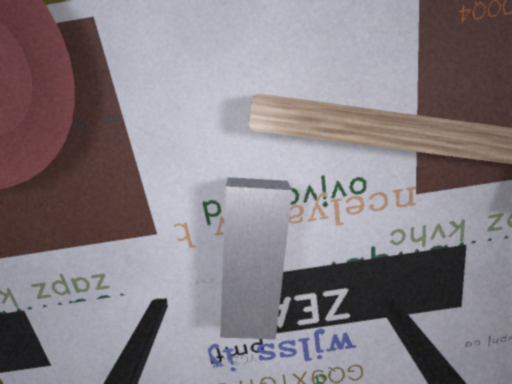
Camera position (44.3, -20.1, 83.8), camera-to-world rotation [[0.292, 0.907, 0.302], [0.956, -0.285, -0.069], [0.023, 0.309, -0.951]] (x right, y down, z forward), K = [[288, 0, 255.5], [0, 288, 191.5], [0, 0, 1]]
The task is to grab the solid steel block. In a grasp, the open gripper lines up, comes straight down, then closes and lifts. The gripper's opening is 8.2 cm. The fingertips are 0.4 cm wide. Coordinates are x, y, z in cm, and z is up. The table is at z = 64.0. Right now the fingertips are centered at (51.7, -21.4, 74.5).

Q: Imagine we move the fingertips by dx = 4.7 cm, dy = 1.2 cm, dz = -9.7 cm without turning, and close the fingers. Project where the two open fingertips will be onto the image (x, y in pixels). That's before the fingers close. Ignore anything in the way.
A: (241, 260) and (349, 259)

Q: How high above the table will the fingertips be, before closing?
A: 0.8 cm

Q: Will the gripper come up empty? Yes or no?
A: Yes

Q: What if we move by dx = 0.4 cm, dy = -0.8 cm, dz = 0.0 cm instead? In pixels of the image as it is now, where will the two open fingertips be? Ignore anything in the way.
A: (151, 315) and (360, 313)

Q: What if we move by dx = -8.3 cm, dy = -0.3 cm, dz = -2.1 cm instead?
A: (88, 86) and (311, 88)

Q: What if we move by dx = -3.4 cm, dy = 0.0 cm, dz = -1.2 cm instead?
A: (143, 212) and (351, 212)

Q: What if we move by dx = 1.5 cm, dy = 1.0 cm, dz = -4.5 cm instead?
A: (217, 264) and (366, 263)
